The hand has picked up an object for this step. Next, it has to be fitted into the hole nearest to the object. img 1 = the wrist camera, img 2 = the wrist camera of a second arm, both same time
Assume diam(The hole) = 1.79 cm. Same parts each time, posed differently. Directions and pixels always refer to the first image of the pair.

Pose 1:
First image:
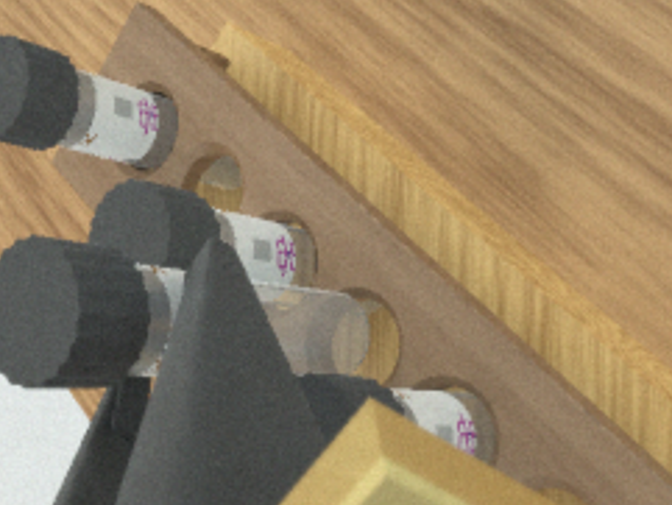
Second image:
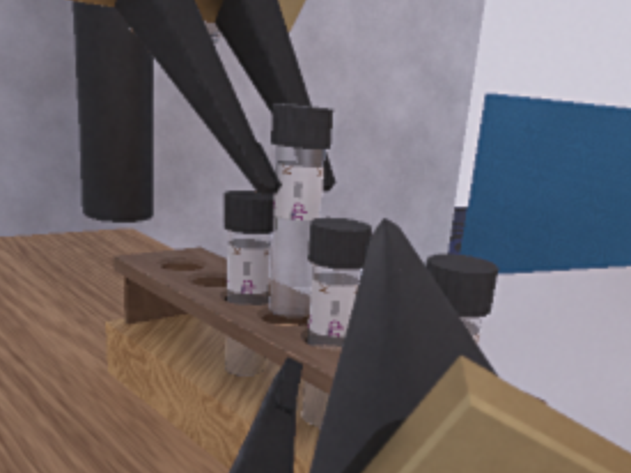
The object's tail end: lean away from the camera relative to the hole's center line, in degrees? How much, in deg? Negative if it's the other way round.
-1

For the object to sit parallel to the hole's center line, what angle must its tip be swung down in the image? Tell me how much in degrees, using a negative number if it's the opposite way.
1
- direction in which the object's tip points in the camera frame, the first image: [0.64, 0.03, 0.77]

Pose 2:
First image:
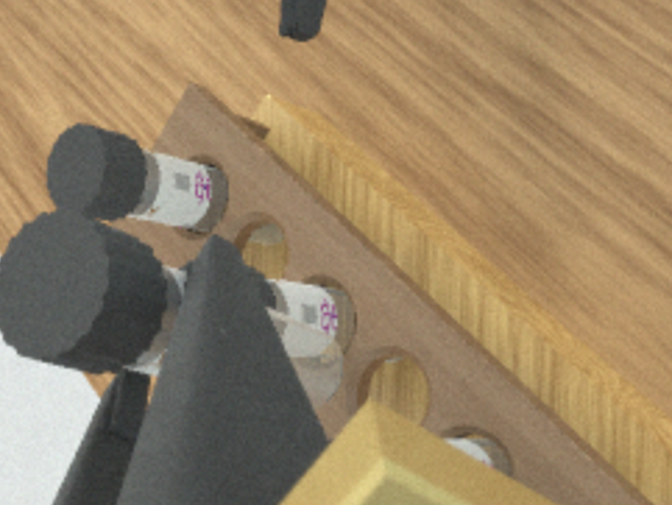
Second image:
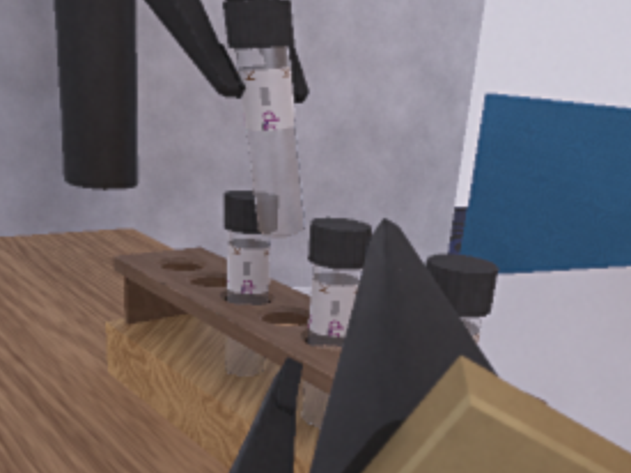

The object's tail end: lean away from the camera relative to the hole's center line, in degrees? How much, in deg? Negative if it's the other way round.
-8

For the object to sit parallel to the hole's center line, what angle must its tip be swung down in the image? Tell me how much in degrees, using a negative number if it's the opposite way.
-7
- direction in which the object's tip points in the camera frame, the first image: [0.52, 0.17, 0.83]

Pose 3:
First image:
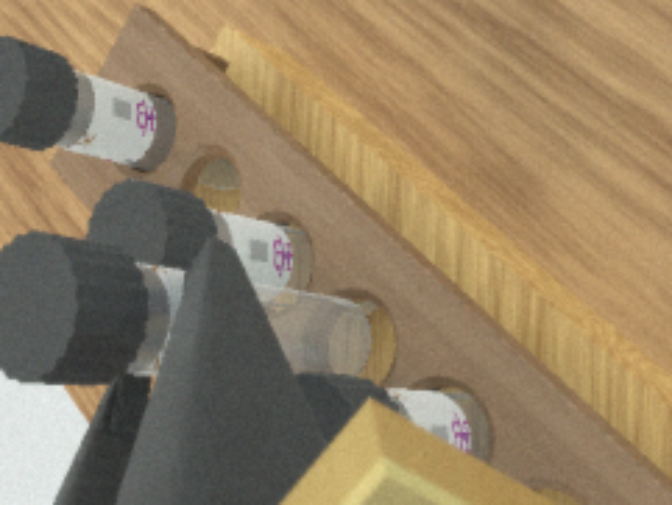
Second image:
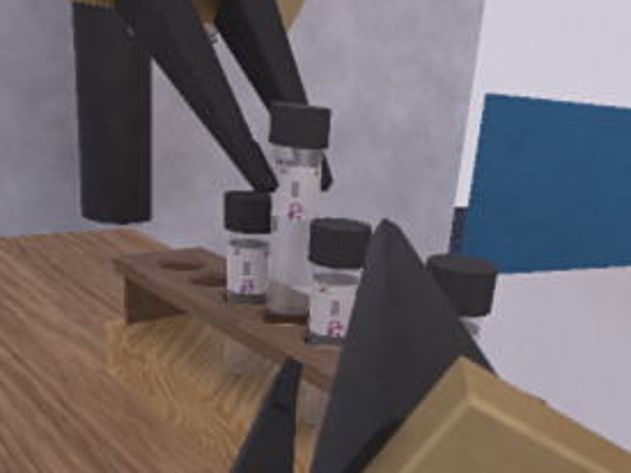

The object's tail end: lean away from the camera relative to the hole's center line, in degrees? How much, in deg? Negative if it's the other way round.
0

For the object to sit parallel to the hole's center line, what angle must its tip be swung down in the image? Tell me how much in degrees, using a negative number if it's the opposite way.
0
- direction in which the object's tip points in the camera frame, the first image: [0.64, 0.06, 0.76]

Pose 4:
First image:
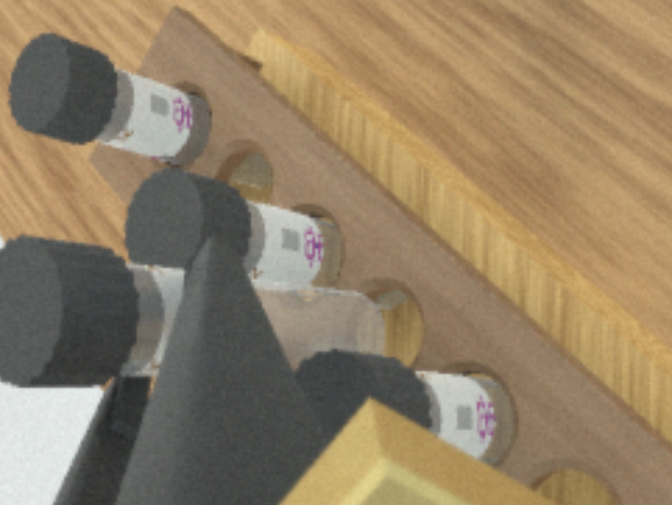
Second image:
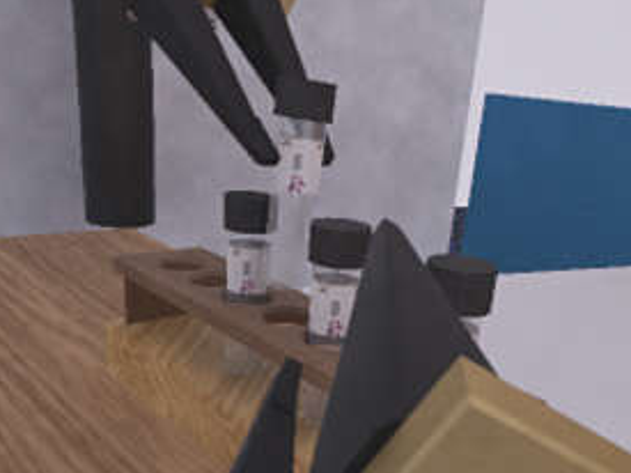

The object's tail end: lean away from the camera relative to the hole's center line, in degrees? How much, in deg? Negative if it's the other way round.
2

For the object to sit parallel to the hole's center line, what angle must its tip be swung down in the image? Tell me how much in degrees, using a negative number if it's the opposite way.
2
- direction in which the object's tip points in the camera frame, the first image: [0.70, 0.04, 0.71]

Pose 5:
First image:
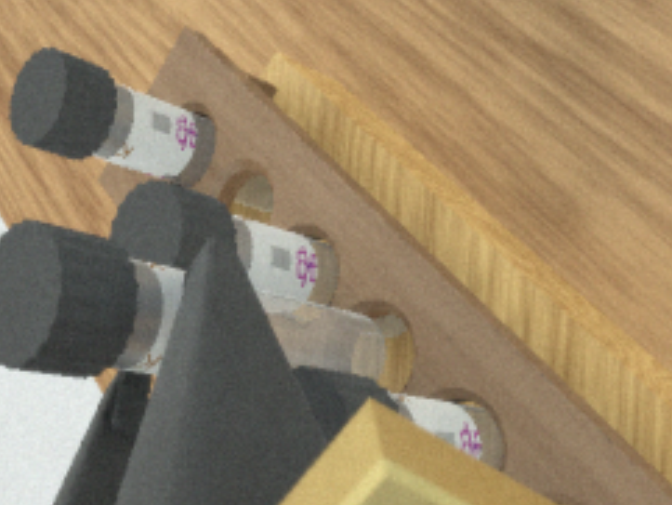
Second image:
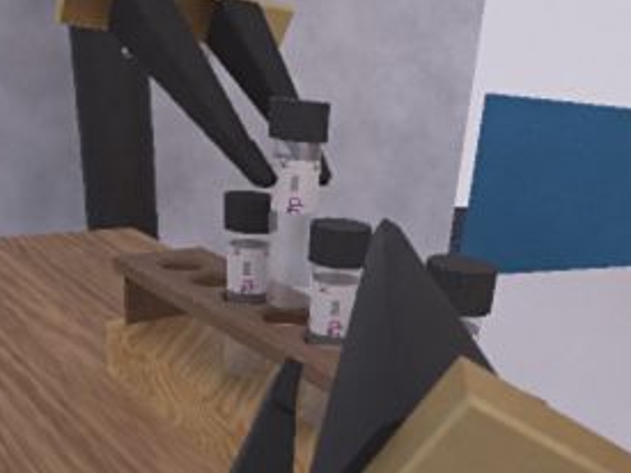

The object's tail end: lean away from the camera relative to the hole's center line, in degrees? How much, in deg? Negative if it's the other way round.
0

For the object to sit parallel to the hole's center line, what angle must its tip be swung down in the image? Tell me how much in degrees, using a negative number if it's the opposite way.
0
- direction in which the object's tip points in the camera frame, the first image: [0.70, 0.12, 0.70]

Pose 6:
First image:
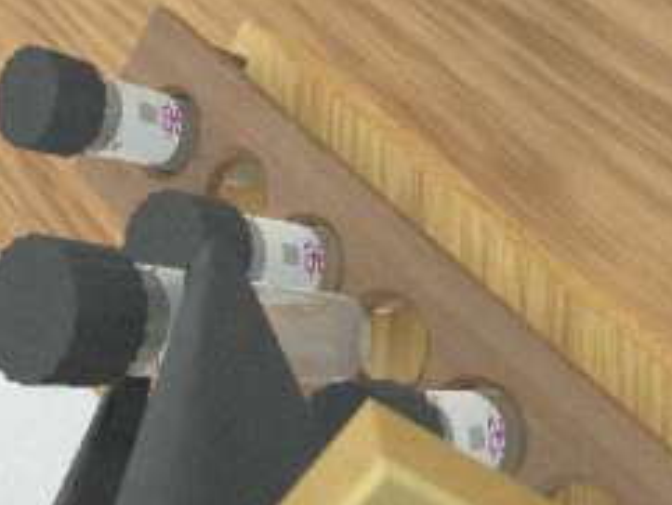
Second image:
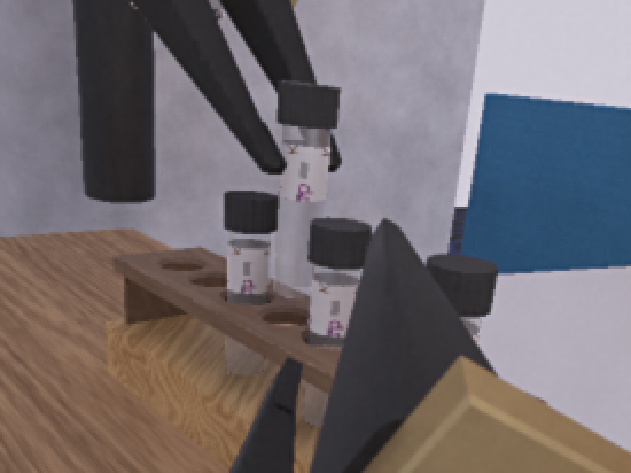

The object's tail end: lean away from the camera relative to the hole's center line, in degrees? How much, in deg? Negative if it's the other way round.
0

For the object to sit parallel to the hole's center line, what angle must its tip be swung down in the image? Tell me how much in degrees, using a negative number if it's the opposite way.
-2
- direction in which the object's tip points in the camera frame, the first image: [0.64, 0.04, 0.76]
